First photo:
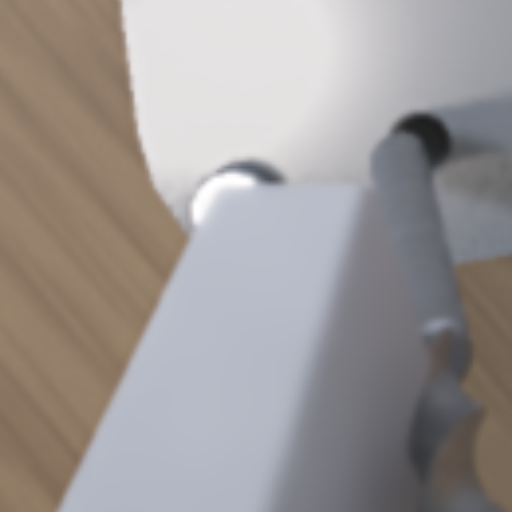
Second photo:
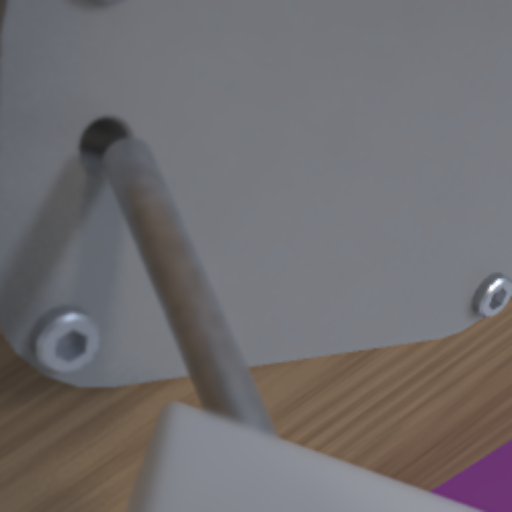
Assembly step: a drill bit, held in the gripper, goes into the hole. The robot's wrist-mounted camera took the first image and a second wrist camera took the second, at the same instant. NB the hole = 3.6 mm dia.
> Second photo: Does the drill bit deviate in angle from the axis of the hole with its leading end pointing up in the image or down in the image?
up
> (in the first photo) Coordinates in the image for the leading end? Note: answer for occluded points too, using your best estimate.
[398, 158]
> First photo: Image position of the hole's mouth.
[420, 144]
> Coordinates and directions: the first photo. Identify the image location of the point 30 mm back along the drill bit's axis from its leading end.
[440, 392]
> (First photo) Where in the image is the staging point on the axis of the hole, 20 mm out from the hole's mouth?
[300, 259]
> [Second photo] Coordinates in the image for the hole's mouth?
[106, 147]
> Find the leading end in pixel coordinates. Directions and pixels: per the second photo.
[126, 155]
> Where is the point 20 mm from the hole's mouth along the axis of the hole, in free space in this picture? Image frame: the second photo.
[280, 301]
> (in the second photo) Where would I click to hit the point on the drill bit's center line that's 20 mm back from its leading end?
[235, 411]
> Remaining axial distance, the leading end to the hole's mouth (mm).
2.6 mm
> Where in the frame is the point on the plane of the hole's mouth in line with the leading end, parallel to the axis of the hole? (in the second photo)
[107, 138]
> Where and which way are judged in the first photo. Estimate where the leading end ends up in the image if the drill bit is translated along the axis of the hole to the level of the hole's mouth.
[410, 146]
